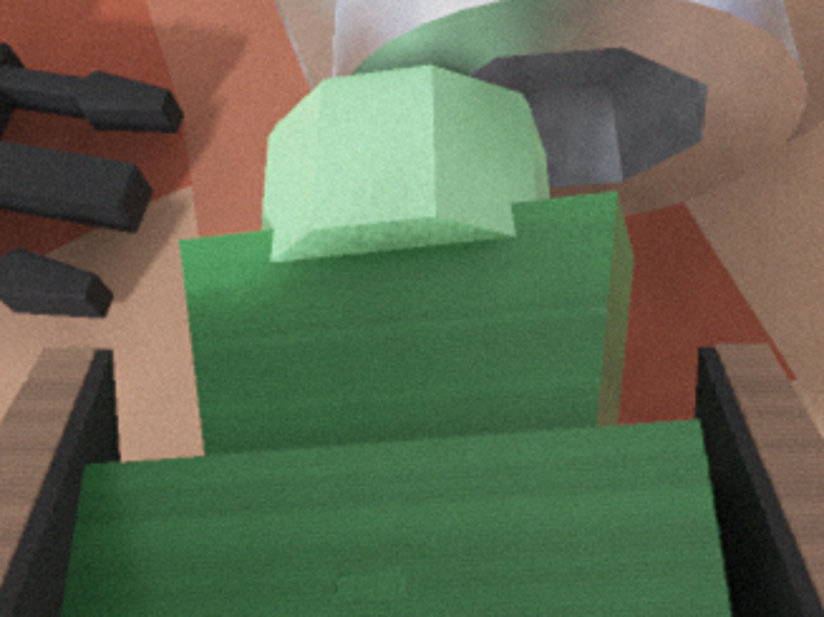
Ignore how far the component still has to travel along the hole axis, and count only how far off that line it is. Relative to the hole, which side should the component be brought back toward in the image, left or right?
Right

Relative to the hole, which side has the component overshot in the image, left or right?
Left

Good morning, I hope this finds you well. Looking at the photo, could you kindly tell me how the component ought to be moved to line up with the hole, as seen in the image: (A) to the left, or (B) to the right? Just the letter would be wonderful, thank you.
B
